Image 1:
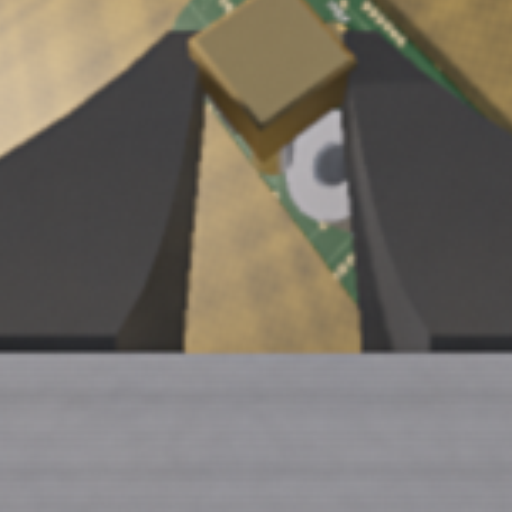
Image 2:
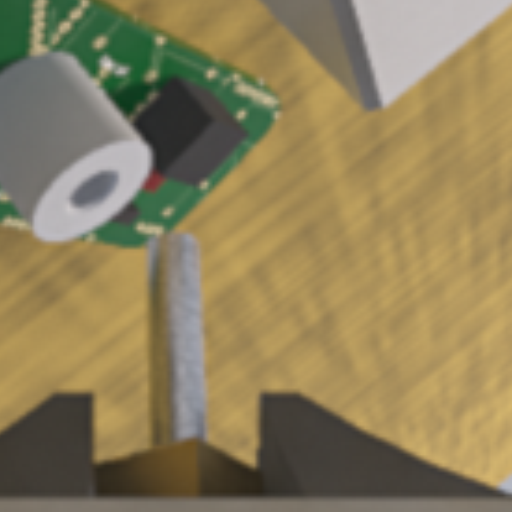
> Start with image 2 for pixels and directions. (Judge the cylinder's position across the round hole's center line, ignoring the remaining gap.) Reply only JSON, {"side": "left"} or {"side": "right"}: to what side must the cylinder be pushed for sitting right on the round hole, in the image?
{"side": "left"}

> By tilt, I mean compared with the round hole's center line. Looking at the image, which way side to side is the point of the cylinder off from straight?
Right

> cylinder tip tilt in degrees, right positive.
32

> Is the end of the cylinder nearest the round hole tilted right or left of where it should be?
right
